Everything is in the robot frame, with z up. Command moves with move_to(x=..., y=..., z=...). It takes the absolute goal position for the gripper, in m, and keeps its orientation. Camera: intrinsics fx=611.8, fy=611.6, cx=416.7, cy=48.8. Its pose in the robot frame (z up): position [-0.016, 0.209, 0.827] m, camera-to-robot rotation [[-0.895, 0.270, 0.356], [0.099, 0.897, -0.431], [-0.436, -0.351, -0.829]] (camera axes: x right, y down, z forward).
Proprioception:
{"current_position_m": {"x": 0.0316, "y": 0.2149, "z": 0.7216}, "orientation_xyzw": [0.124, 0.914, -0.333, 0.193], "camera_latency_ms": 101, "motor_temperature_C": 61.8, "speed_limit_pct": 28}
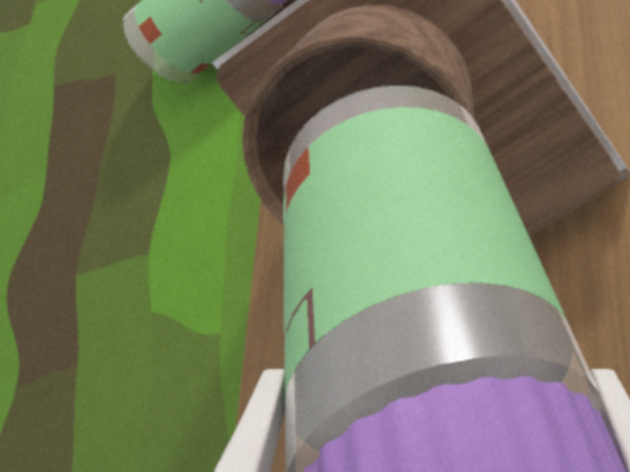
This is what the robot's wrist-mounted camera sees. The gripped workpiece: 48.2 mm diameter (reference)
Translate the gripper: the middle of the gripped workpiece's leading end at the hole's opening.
move_to(x=0.0421, y=0.2079, z=0.7162)
